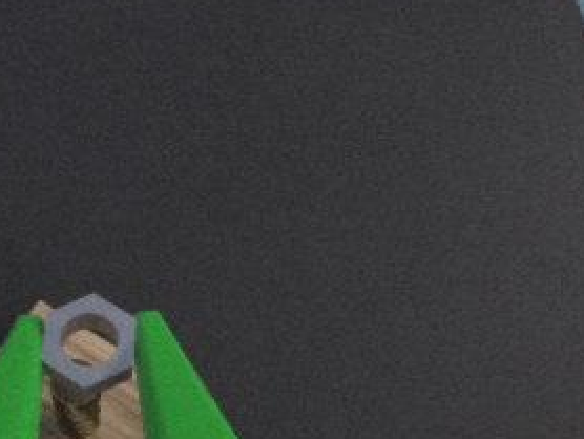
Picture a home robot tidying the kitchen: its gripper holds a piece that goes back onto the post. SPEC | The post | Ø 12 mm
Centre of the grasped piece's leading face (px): x=89, y=353
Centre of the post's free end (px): x=75, y=381
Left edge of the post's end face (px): x=50, y=382
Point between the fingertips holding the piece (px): x=88, y=335
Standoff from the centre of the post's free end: 10 mm
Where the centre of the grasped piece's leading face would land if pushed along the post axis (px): x=89, y=366
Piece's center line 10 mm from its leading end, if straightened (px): x=89, y=339
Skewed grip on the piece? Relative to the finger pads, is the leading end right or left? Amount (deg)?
0°
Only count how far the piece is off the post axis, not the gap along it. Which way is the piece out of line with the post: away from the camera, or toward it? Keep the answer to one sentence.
It is out of line away from the camera.
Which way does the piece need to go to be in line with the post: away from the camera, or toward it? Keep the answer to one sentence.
It needs to go toward the camera.
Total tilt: 0°
